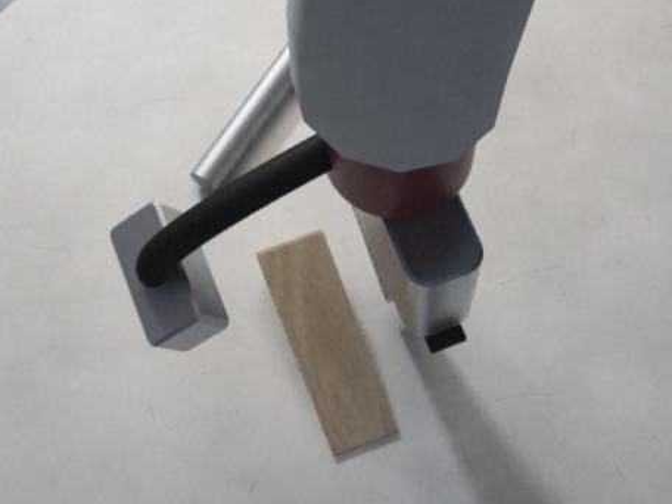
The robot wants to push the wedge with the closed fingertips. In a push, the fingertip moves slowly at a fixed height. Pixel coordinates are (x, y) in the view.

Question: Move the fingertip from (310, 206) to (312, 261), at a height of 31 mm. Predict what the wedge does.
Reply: It slides along with almost no turn.
